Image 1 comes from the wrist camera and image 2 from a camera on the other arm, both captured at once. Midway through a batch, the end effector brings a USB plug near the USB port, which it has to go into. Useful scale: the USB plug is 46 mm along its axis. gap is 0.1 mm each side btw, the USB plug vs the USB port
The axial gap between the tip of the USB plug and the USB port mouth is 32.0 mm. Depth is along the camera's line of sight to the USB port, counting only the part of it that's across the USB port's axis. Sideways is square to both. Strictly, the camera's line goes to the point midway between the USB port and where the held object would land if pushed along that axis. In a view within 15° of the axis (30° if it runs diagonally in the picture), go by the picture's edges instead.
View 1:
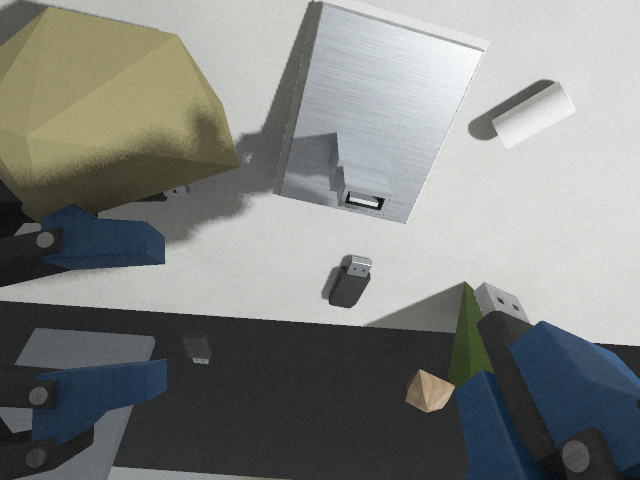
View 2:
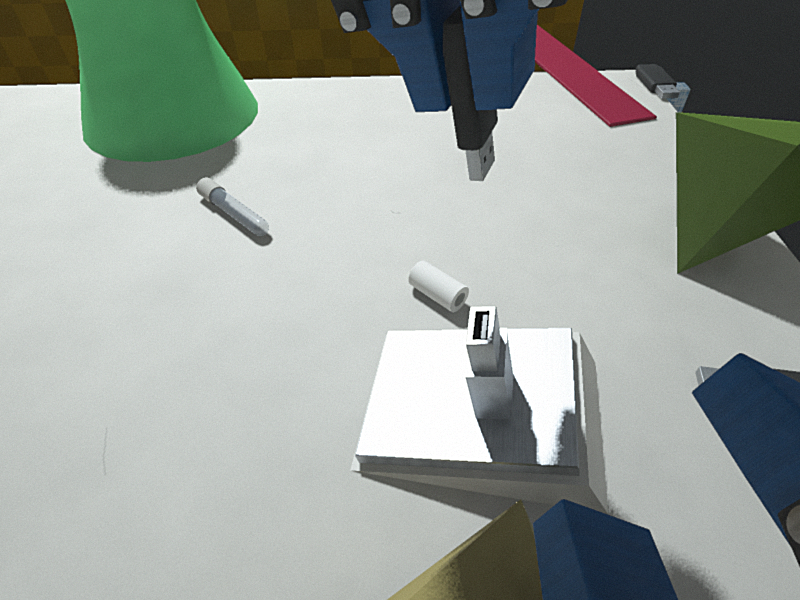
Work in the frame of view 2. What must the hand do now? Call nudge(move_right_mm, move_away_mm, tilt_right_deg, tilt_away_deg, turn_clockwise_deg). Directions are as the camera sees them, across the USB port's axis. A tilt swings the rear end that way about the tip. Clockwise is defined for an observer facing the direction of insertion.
nudge(-8.2, -34.3, -1, 0, -14)
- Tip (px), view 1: [495, 294]
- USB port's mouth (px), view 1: [364, 200]
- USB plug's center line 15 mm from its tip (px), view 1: [514, 337]
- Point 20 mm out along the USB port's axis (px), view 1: [370, 237]
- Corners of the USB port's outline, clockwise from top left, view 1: [348, 190], [385, 198], [380, 210], [344, 202]
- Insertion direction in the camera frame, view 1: [0.00, -0.59, 0.81]
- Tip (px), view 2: [482, 170]
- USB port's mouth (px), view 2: [481, 324]
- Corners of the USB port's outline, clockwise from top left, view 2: [475, 310], [490, 310], [487, 340], [471, 340]
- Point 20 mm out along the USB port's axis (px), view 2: [471, 277]
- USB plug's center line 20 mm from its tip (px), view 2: [475, 109]
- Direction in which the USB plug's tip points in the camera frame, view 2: [0.21, 0.70, 0.68]
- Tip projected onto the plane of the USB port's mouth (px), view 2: [494, 249]
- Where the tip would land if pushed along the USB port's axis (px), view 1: [462, 228]
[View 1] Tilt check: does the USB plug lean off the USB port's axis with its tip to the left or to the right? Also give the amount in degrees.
Right, 1°
